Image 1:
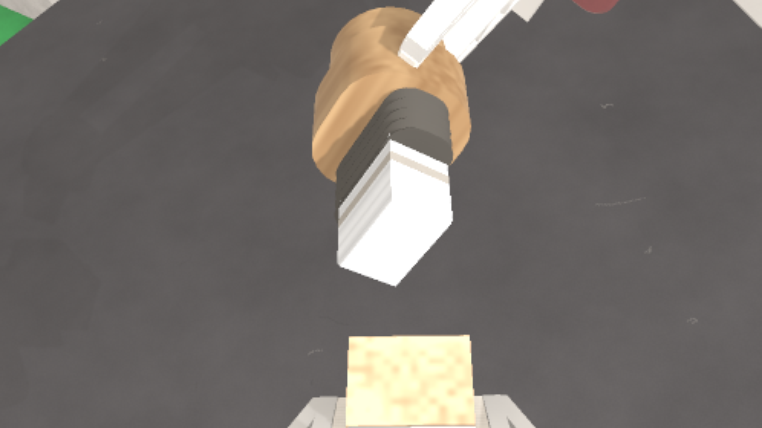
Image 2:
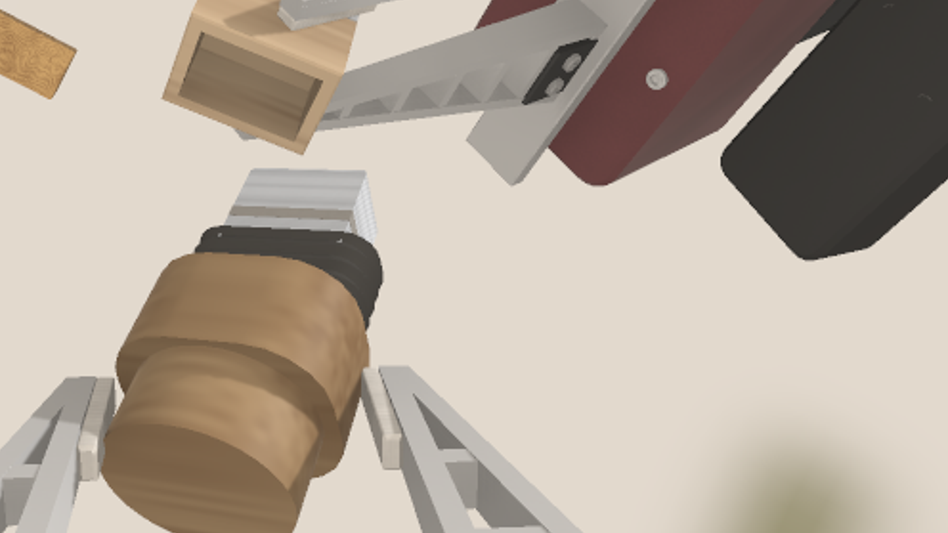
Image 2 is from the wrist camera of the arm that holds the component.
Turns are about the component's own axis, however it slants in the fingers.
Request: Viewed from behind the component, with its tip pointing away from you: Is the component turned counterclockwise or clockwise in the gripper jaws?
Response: counterclockwise
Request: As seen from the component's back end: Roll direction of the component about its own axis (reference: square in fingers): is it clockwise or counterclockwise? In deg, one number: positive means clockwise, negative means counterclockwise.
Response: -13
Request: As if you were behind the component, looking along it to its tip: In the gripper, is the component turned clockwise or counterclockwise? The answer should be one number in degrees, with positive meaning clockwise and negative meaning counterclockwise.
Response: -13
